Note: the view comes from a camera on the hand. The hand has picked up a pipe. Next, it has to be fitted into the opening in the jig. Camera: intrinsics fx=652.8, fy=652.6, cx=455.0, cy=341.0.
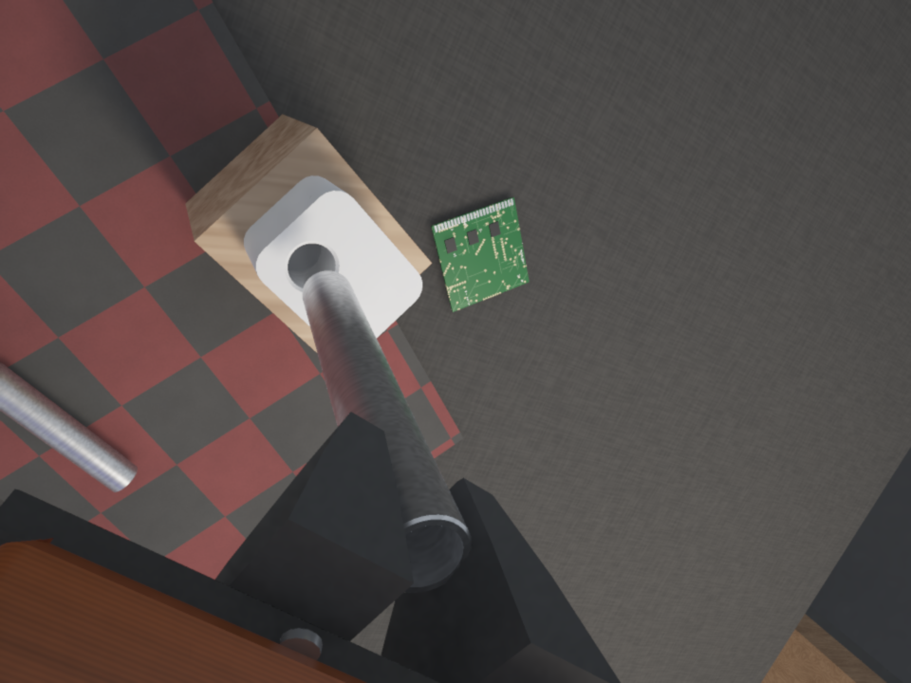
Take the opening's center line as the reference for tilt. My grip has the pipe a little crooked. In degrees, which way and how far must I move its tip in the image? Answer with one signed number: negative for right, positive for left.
5.7°

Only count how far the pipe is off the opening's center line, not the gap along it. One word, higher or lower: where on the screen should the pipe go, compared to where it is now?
higher

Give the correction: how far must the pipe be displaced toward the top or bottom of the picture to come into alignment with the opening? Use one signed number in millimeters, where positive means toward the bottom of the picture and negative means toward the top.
-3 mm

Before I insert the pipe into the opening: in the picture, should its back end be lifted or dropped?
Lifted

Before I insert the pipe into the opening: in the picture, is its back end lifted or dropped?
Dropped

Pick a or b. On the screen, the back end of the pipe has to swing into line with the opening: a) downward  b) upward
b
